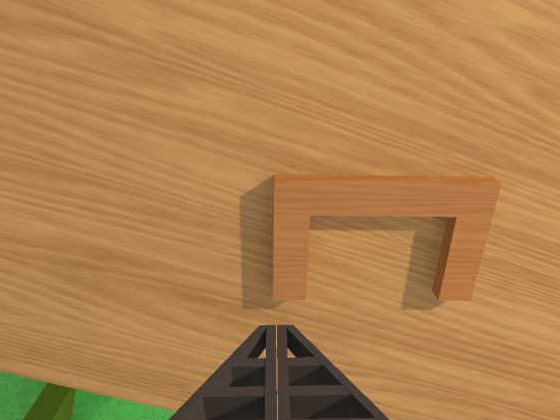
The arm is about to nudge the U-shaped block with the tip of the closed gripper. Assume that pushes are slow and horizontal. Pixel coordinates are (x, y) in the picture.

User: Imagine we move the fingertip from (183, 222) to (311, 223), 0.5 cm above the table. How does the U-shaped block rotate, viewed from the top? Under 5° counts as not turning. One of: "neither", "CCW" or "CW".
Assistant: neither
